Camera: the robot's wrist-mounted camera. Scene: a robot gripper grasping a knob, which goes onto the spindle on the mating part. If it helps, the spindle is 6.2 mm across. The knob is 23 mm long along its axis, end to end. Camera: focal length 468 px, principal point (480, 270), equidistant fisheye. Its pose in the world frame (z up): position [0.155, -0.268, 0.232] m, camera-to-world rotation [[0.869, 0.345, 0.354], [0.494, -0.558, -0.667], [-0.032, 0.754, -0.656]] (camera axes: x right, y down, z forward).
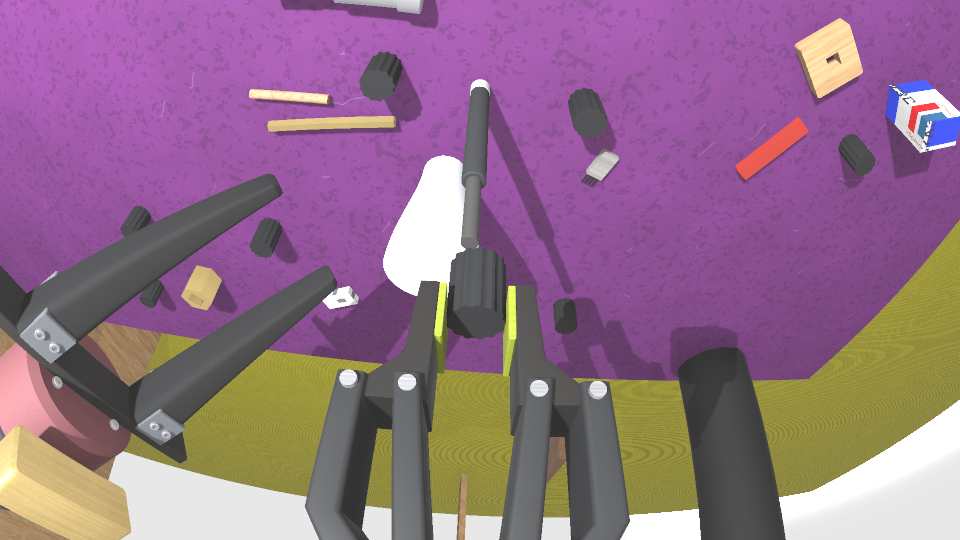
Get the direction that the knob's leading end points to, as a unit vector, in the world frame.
[0.00, 0.00, -1.00]
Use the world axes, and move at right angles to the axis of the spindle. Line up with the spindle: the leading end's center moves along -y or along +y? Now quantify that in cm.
-y, 0.12 cm
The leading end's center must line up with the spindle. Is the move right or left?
Left
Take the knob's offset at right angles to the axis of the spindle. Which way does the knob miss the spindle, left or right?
right
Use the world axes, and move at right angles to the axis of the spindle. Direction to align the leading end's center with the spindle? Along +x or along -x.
-x
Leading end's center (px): (478, 265)
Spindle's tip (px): (469, 243)
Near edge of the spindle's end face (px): (469, 237)
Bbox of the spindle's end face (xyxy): [460, 237, 478, 249]
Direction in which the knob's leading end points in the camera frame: [0.03, -0.75, 0.66]
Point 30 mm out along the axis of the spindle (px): (465, 313)
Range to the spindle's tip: 16.3 cm
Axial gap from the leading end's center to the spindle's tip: 0.98 cm
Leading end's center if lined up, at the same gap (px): (468, 264)
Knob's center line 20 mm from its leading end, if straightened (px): (476, 314)
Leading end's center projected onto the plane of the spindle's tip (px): (479, 244)
